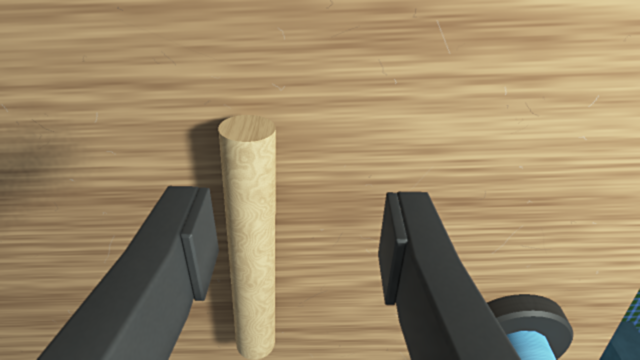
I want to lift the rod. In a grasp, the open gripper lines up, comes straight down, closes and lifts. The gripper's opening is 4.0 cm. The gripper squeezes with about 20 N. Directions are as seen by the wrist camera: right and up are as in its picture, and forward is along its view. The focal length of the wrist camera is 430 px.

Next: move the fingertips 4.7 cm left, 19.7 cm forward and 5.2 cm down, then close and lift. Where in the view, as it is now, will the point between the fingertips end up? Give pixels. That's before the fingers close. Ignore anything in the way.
(245, 268)

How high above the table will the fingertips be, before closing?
3.2 cm

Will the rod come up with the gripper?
No.
